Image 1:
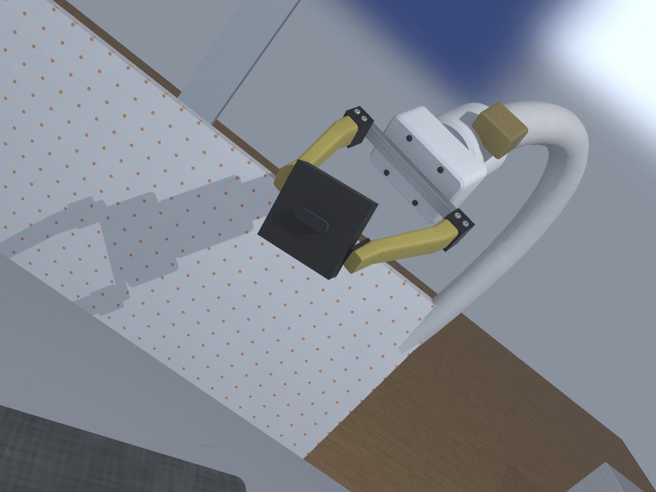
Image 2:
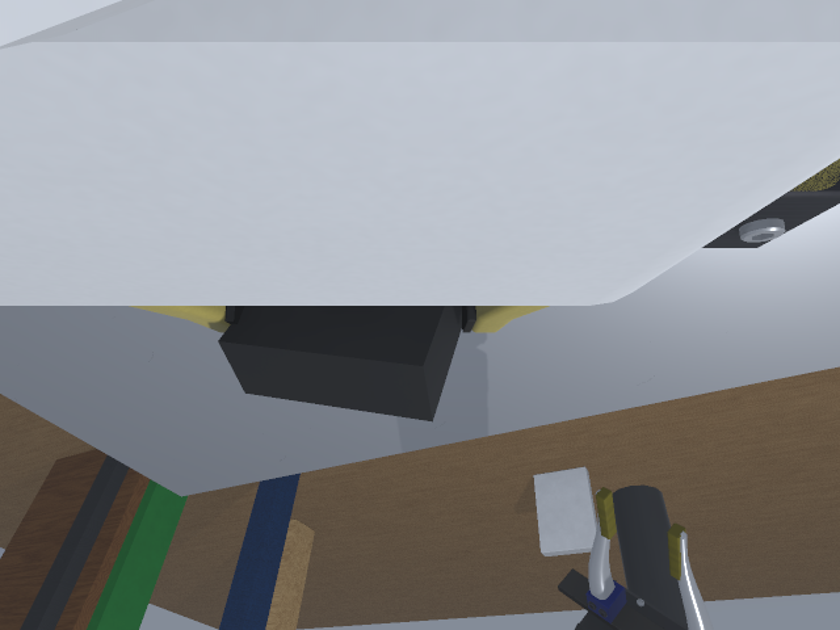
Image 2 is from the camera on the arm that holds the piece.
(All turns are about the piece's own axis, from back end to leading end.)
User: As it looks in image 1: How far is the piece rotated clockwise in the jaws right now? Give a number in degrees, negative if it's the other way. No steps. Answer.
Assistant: -15.6
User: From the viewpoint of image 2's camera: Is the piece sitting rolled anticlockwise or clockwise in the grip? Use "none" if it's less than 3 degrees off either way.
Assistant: clockwise
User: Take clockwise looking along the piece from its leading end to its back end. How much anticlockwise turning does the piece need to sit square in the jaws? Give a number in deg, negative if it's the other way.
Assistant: -15.6
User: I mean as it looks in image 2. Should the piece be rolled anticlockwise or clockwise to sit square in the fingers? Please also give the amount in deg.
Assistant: 15.6 degrees anticlockwise
